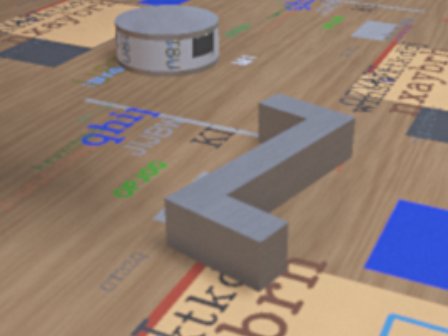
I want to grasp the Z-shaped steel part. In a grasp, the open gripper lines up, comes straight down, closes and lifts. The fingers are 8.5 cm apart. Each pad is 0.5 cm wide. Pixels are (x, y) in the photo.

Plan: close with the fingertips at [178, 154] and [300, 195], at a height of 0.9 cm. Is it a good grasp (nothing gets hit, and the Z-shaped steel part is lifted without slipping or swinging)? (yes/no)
yes
